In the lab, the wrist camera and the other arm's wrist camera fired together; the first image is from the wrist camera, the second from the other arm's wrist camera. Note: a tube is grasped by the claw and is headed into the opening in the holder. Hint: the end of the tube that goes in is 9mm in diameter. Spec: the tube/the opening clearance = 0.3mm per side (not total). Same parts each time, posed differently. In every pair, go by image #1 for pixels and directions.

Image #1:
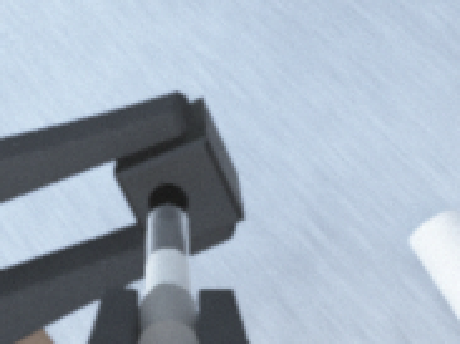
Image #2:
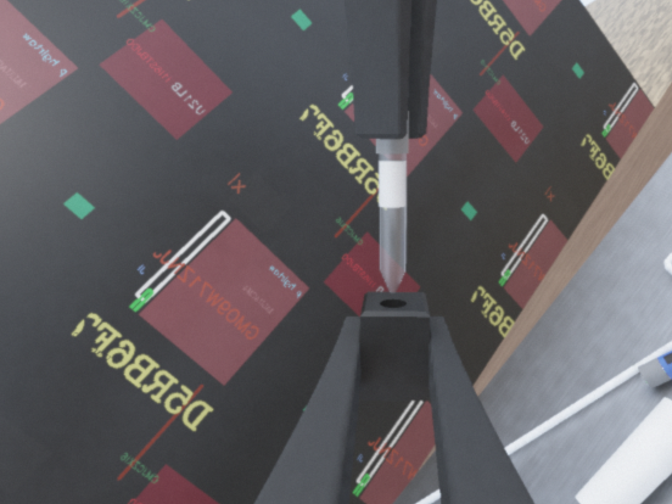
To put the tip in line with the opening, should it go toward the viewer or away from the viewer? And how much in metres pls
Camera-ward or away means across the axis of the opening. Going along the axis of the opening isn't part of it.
0.0000 m
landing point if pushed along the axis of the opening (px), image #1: (167, 202)
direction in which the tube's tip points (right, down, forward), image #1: [0.01, -0.33, 0.95]

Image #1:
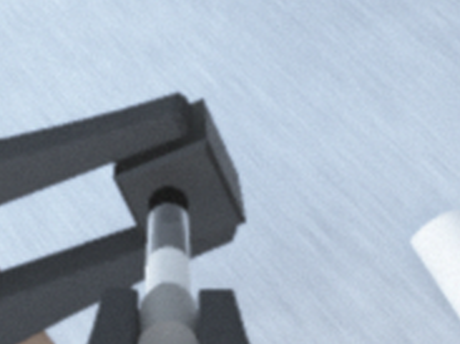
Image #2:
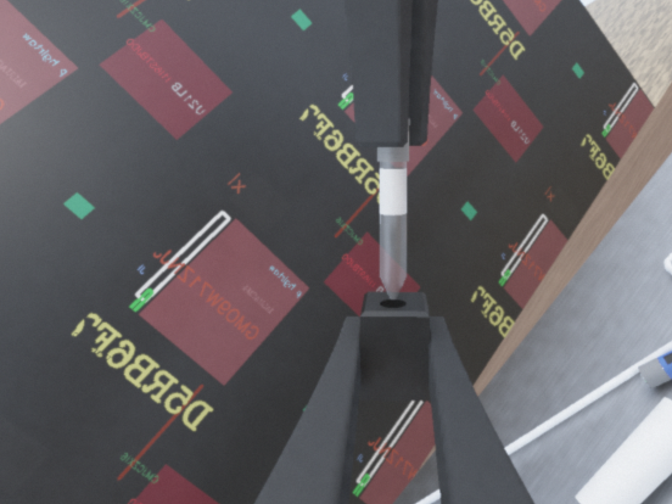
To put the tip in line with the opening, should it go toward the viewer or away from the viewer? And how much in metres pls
0.0000 m
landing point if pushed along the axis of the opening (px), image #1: (168, 204)
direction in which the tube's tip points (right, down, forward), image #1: [0.02, -0.33, 0.94]

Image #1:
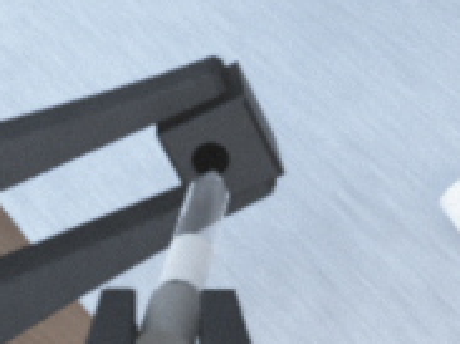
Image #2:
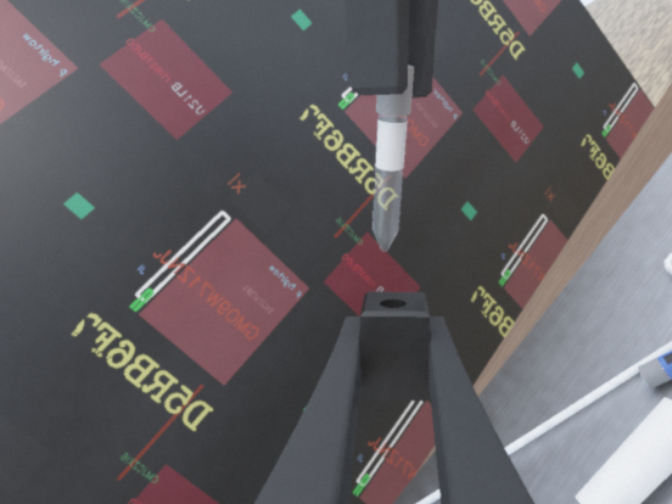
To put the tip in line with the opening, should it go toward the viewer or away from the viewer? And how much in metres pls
away, 0.0036 m
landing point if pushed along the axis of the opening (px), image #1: (210, 146)
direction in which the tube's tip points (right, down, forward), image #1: [0.20, -0.48, 0.85]

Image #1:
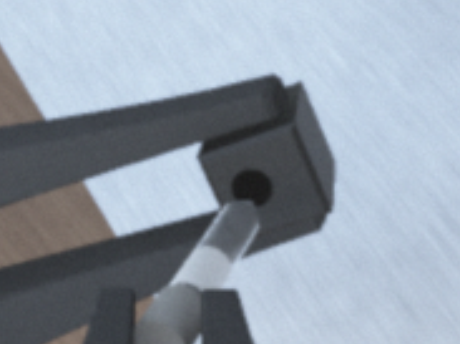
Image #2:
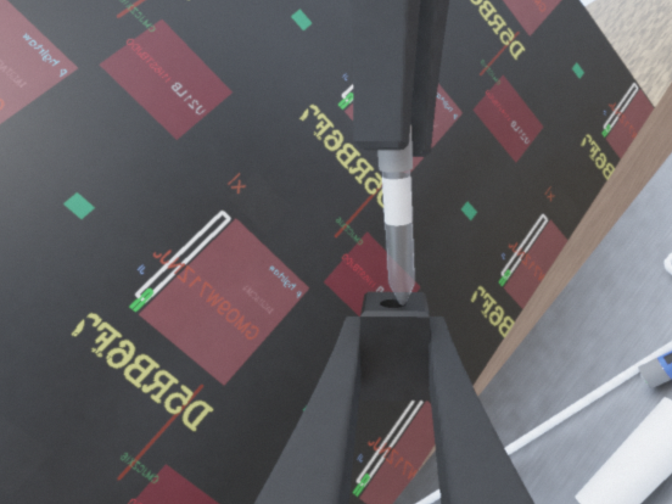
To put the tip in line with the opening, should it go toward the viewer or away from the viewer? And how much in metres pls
toward, 0.0039 m
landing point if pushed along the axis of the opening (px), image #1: (249, 203)
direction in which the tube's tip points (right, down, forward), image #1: [0.35, -0.35, 0.87]

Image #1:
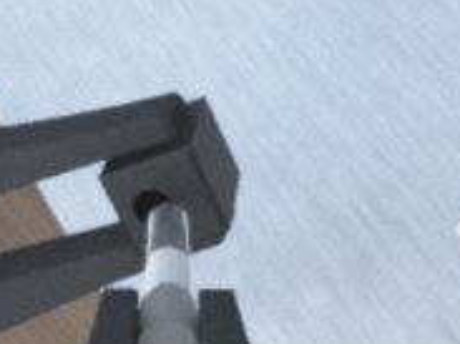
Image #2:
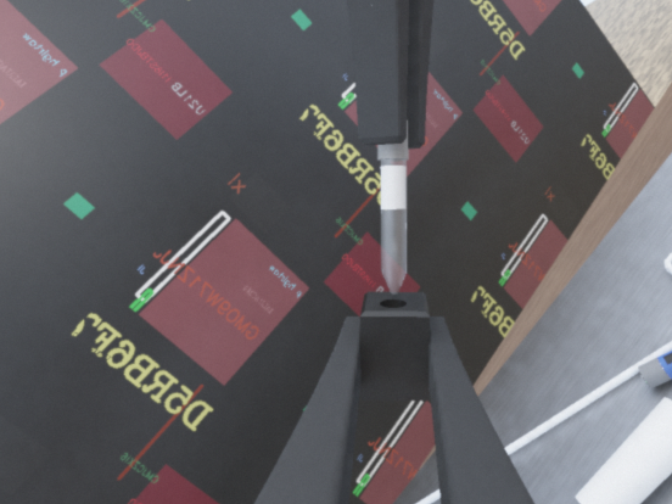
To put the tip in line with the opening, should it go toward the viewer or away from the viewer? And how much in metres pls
away, 0.0024 m
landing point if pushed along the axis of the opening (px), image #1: (169, 203)
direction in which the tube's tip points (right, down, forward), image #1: [0.02, -0.33, 0.94]

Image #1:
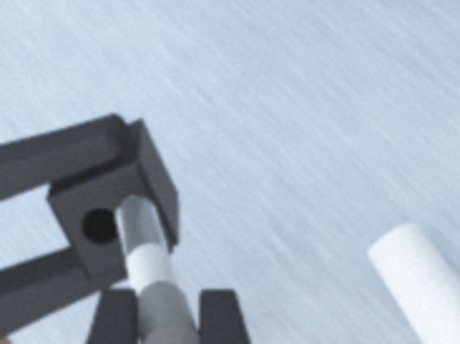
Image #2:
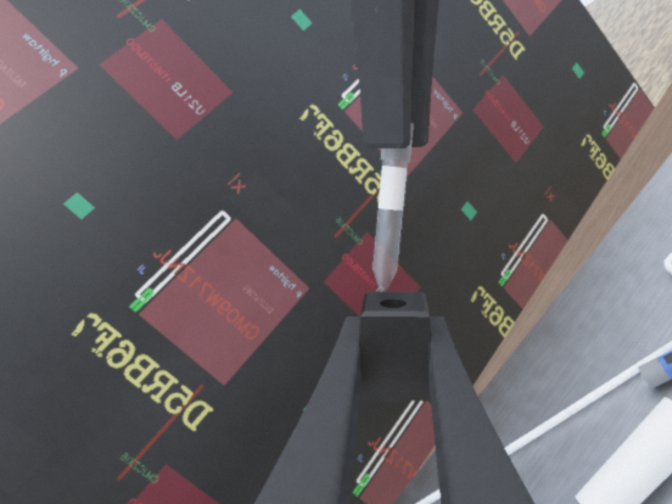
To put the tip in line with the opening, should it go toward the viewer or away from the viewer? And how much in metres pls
away, 0.0084 m
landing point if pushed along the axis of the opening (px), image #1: (132, 196)
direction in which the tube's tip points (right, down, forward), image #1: [-0.13, -0.37, 0.92]
